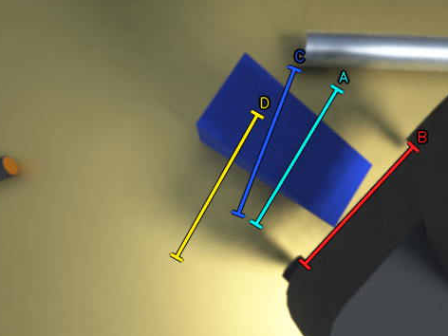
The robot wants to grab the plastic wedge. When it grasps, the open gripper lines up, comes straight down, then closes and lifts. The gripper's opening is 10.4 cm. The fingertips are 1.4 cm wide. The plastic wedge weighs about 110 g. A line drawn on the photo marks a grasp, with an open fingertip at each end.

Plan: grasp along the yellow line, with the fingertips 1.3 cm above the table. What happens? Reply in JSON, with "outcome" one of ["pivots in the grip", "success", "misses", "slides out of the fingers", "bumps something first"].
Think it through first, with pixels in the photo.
Open fingertips: (176, 257) and (257, 114)
Way in: a finger hits the plastic wedge at (253, 95).
Answer: {"outcome": "bumps something first"}
